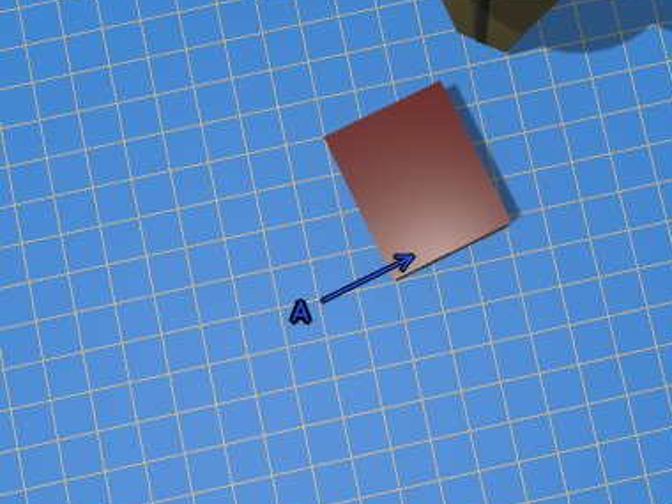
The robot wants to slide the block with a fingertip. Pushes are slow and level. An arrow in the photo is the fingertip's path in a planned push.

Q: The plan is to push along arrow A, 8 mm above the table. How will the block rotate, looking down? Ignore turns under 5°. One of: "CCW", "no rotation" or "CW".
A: CCW

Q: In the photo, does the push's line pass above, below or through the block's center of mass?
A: Below it

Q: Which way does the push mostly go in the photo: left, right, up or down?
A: right
